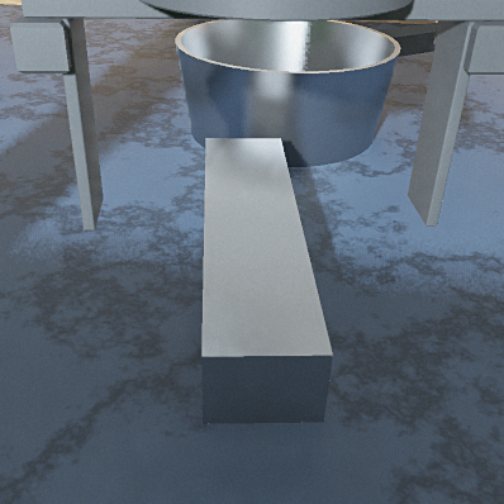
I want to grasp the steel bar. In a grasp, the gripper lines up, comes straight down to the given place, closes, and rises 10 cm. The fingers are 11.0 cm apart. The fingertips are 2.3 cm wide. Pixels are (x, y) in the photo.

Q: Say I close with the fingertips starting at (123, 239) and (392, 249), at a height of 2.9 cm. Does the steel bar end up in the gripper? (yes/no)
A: no
